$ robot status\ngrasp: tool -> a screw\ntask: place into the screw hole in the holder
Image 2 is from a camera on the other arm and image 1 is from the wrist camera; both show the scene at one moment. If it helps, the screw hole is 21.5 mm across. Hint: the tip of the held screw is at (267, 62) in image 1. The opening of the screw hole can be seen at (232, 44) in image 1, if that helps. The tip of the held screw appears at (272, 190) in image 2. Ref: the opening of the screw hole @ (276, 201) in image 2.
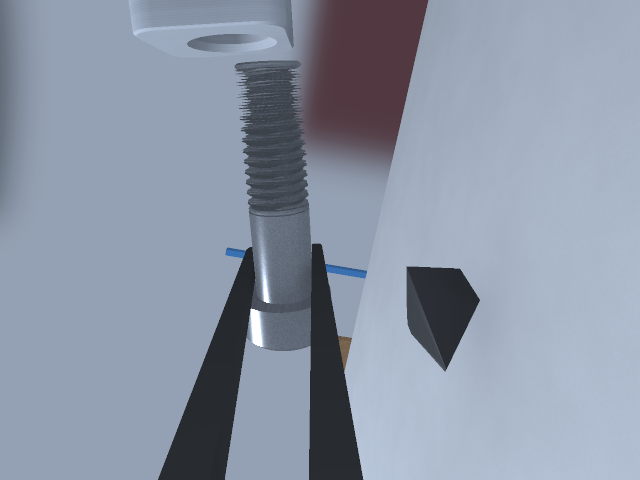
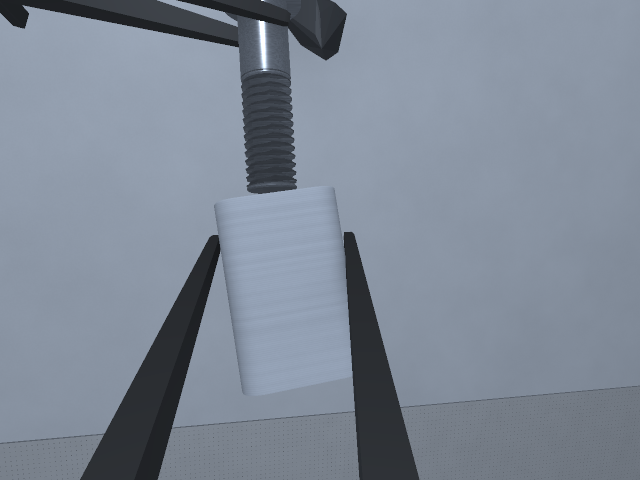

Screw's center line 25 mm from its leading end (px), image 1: (274, 150)
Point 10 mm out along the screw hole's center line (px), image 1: (236, 80)
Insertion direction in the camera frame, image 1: [-0.05, -0.97, -0.23]
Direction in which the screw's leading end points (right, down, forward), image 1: [-0.05, -0.94, -0.32]
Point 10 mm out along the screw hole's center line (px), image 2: (272, 174)
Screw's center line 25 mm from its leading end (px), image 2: (268, 126)
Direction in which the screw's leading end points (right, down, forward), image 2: [0.06, 1.00, -0.04]
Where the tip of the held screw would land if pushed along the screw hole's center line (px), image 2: (274, 204)
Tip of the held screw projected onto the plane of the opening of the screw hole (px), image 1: (266, 41)
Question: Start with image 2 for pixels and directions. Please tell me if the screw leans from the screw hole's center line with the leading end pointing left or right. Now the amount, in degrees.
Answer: 6 degrees left
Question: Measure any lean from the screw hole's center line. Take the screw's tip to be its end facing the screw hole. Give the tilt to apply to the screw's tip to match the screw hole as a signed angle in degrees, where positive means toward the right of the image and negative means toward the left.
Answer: +6°
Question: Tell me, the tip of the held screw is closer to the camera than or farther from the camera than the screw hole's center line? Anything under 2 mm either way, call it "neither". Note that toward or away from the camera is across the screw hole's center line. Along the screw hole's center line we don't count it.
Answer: Farther
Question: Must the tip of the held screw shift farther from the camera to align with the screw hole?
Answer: No
